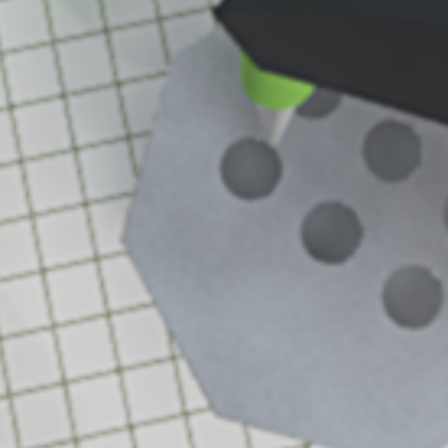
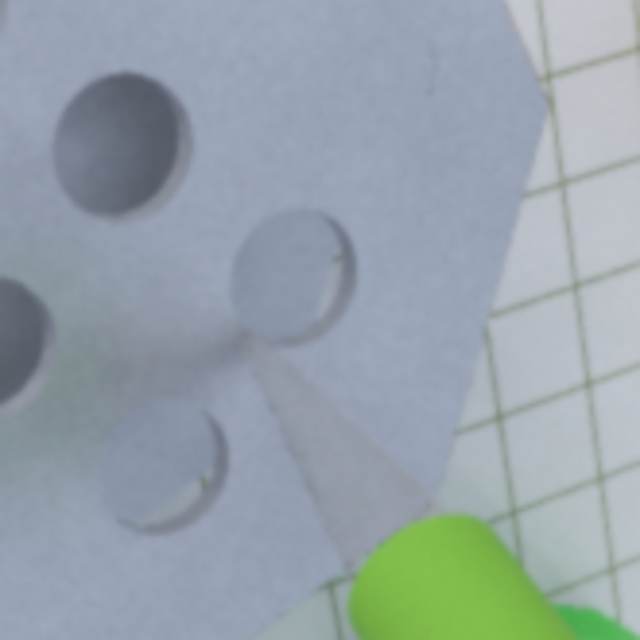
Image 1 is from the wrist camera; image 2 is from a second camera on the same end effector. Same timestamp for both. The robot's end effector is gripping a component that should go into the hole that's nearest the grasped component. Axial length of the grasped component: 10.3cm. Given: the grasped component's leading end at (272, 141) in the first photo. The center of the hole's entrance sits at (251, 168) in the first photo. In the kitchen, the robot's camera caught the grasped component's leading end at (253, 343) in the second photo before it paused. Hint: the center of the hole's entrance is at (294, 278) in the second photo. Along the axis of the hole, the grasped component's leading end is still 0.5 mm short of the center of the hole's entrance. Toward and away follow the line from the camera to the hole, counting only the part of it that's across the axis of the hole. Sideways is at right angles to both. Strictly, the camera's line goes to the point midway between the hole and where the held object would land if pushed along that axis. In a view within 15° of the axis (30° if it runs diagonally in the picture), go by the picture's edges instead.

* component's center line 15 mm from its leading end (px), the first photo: (275, 109)
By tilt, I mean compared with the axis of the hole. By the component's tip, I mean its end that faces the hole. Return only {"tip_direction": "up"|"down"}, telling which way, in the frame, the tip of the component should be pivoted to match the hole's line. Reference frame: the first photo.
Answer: {"tip_direction": "up"}
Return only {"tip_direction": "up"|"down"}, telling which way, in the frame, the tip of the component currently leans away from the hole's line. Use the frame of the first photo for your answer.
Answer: {"tip_direction": "down"}
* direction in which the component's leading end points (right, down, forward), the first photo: [-0.01, 0.46, 0.89]
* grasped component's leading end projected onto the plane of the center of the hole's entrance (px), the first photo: (272, 141)
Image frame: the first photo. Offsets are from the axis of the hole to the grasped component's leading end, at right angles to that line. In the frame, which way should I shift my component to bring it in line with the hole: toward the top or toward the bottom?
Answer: bottom
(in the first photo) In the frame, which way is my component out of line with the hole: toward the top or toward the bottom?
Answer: top
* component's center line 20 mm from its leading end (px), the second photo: (365, 499)
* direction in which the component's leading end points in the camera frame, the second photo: [-0.44, -0.61, 0.66]
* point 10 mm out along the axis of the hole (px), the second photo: (353, 308)
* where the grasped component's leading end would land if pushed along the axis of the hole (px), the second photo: (250, 342)
